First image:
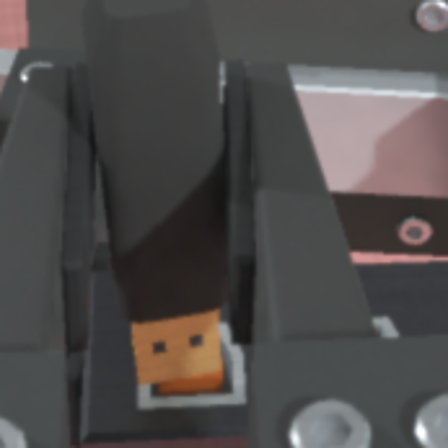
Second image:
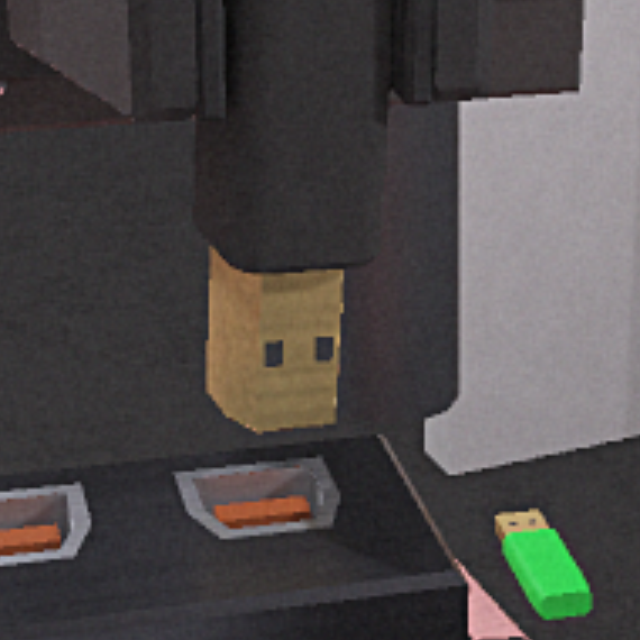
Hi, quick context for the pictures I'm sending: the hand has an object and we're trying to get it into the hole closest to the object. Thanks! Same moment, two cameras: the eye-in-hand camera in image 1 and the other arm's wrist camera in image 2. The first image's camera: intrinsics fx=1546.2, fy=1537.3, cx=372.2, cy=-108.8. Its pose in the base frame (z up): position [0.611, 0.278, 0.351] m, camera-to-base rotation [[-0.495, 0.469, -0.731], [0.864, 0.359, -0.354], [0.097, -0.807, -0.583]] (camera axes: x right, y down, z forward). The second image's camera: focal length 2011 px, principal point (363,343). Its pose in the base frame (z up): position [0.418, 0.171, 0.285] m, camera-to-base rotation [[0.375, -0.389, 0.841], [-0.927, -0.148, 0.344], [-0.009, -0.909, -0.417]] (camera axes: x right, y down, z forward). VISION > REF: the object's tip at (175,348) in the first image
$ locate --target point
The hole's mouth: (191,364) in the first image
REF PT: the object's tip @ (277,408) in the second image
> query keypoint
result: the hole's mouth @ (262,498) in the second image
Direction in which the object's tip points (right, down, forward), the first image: [-0.03, 0.79, 0.61]
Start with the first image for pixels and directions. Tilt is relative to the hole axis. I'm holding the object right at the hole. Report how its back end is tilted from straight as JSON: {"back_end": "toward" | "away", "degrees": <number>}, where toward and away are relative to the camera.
{"back_end": "toward", "degrees": 2}
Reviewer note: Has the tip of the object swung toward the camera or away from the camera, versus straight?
The tip has swung 2° away from the camera.
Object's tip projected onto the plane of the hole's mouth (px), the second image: (278,480)
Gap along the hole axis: 5.6 mm
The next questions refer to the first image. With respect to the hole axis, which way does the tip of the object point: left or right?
Right
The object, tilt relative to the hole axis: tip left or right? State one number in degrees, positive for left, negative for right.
-3
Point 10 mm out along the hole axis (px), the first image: (192,301)
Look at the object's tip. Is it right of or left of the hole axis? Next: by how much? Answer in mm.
Left, 1.6 mm
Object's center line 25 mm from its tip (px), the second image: (292,52)
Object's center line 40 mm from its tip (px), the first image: (151,58)
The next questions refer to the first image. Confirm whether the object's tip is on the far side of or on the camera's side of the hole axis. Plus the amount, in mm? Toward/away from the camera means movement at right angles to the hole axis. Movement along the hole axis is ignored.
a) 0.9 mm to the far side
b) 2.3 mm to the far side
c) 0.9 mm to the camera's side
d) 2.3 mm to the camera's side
d
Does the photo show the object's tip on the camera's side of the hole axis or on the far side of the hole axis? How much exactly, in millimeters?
Camera's side, 2.3 mm
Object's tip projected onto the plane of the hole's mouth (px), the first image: (175,383)
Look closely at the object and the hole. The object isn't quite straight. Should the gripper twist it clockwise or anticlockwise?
clockwise
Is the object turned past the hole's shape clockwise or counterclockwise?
counterclockwise
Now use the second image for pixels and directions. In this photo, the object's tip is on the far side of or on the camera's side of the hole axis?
Far side
